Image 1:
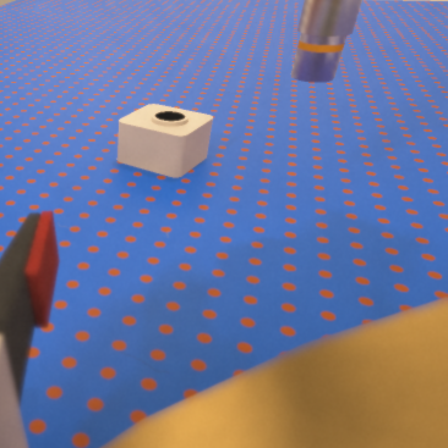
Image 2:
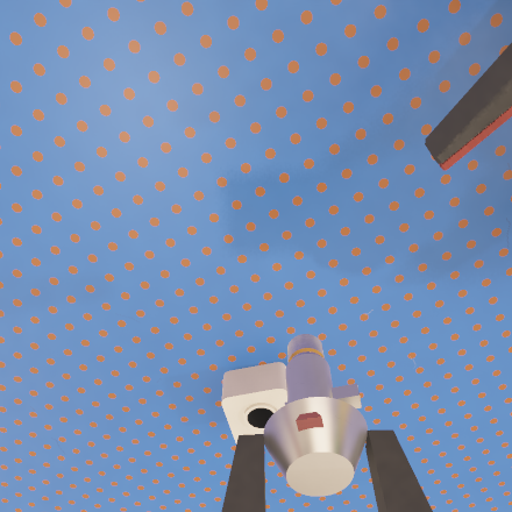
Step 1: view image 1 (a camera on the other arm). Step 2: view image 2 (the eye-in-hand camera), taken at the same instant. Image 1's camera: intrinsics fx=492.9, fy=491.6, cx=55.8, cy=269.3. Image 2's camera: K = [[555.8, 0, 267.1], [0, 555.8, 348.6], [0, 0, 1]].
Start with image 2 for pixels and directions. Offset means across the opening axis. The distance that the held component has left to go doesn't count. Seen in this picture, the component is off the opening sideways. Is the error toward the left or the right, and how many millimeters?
Toward the right, 16.7 mm

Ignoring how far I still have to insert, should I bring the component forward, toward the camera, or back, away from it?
I should bring it back.
